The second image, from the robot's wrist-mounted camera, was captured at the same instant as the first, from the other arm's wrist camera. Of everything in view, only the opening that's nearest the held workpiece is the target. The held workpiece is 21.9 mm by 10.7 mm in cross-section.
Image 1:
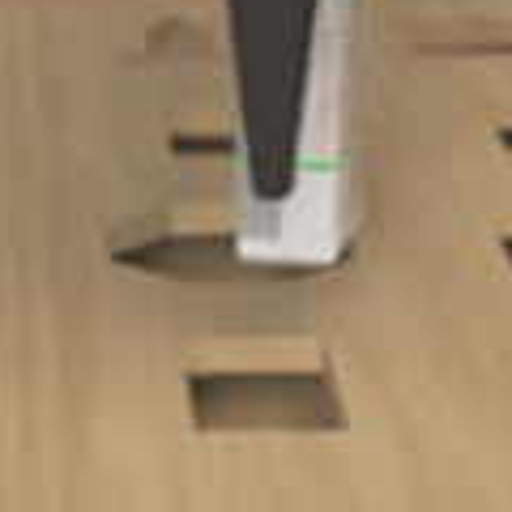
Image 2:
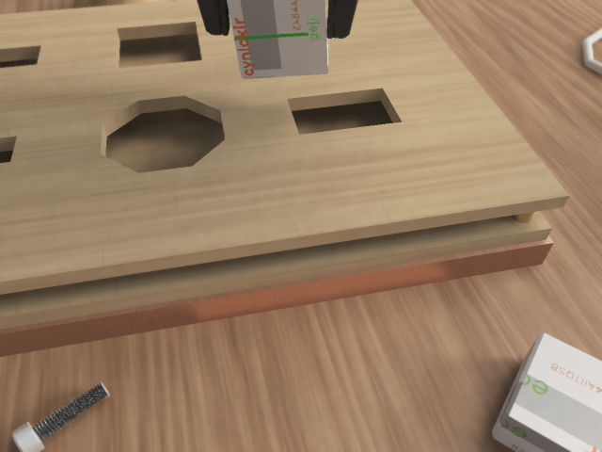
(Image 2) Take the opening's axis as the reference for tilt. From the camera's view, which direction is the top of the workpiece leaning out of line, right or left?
Left
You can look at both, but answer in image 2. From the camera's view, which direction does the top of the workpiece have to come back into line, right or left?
Right
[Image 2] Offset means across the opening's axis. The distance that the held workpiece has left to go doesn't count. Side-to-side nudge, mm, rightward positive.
15.5 mm
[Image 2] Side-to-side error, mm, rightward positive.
-15.5 mm
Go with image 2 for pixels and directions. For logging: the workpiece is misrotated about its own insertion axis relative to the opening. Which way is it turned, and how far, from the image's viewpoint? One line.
clockwise 14 degrees
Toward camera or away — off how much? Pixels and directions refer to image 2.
1.7 mm away from the camera.
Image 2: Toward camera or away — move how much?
1.7 mm toward the camera.
